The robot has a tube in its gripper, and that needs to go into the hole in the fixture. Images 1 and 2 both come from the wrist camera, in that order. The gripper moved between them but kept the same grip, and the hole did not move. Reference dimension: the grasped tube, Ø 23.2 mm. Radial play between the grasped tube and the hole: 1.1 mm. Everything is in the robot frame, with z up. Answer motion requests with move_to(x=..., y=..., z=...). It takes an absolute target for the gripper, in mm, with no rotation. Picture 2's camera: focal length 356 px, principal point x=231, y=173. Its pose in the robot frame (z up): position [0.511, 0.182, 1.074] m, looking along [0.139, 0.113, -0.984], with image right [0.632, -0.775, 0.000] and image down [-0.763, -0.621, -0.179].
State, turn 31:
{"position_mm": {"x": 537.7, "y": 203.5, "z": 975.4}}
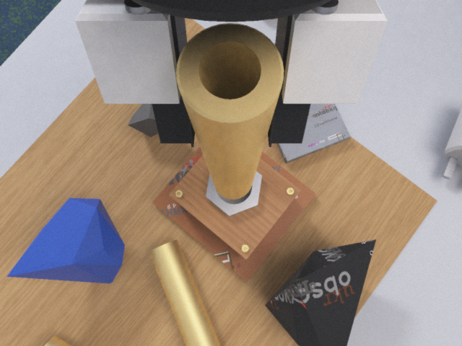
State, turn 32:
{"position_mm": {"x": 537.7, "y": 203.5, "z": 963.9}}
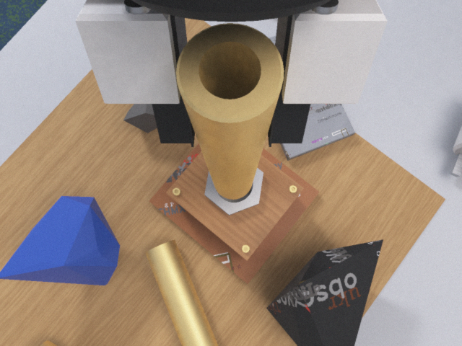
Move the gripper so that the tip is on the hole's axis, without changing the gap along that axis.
move_to(x=539.7, y=204.1, z=963.9)
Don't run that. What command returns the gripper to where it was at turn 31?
move_to(x=537.7, y=203.5, z=975.4)
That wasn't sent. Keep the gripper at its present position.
move_to(x=537.7, y=203.5, z=963.9)
